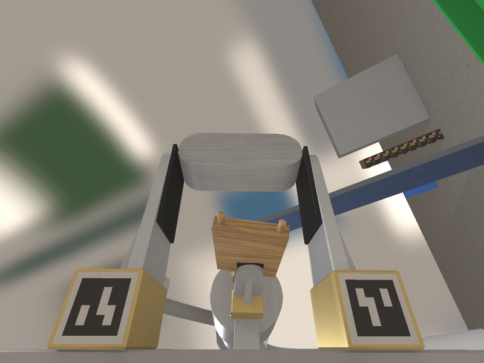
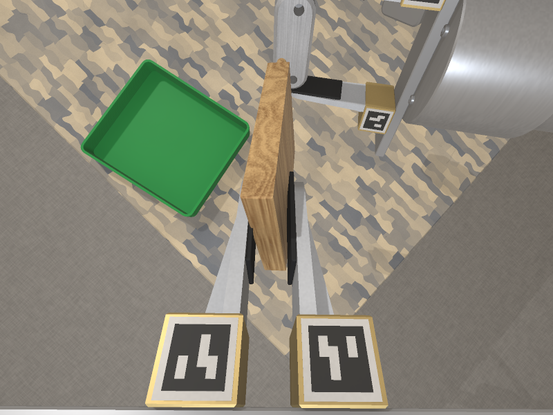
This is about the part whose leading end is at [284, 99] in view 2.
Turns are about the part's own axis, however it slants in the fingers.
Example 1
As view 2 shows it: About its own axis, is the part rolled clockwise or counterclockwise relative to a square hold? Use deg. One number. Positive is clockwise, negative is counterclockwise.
-7
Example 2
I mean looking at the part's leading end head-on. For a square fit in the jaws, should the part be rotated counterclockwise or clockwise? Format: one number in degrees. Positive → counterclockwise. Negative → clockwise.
7
